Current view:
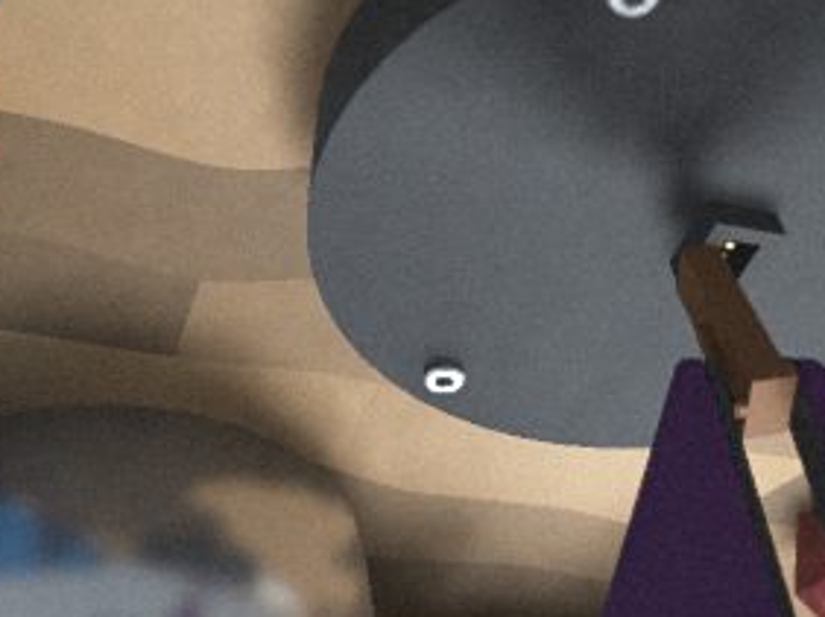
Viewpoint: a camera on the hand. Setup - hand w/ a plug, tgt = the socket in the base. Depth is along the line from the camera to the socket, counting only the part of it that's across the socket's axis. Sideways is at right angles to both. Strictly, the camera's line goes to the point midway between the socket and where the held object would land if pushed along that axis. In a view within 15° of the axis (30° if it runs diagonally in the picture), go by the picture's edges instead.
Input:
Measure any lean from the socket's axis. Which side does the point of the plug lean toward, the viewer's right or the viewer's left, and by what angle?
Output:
The viewer's left, 8°
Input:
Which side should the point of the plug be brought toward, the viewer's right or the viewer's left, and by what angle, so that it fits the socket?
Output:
The viewer's right, 8°
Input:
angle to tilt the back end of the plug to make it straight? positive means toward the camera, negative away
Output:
-4°
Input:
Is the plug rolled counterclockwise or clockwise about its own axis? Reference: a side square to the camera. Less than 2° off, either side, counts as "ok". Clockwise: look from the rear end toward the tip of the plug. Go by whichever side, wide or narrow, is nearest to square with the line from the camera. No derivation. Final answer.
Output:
clockwise
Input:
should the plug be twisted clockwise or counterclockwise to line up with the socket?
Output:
clockwise
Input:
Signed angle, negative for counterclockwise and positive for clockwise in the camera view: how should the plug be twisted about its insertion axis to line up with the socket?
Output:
16°
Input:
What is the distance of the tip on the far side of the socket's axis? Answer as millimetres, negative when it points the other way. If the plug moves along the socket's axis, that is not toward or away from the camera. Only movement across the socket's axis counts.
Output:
-4
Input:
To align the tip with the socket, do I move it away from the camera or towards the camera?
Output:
away
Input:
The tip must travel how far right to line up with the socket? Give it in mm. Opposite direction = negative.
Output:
4
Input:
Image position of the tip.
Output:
(695, 265)
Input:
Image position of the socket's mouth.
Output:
(731, 261)
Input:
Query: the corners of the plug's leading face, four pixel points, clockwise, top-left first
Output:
(680, 246), (715, 241), (709, 284), (675, 289)
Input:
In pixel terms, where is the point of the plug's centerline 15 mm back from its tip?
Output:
(758, 386)
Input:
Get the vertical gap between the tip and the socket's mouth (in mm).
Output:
2 mm
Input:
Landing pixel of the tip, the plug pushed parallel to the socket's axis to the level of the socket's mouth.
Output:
(690, 253)
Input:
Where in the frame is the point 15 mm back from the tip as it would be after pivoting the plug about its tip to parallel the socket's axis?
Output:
(741, 397)
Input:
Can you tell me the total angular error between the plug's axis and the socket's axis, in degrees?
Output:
9°
